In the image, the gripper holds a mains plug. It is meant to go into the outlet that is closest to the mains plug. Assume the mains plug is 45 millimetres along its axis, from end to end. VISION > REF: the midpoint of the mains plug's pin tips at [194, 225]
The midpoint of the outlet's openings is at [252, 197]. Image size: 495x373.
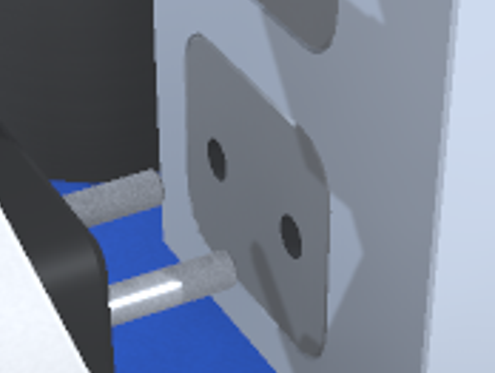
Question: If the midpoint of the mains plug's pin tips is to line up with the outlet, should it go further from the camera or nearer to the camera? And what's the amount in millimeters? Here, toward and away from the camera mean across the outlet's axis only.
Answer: further, 2 mm
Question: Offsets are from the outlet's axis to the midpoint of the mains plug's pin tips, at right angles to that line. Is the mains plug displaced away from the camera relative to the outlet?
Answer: No
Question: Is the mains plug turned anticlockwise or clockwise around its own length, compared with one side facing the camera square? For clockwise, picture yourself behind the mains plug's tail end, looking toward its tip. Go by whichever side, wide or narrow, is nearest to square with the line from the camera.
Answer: clockwise
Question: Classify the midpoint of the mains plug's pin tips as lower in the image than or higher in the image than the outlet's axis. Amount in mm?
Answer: lower, 1 mm
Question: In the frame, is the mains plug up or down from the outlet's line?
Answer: It's down from the line in the frame.
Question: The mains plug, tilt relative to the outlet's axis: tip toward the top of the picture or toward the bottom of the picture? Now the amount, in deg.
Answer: 0°
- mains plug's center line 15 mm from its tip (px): [75, 262]
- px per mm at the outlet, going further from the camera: 3.3
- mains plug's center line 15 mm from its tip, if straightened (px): [74, 262]
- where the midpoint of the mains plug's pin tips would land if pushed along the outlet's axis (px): [261, 205]
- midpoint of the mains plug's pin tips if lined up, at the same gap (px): [185, 217]
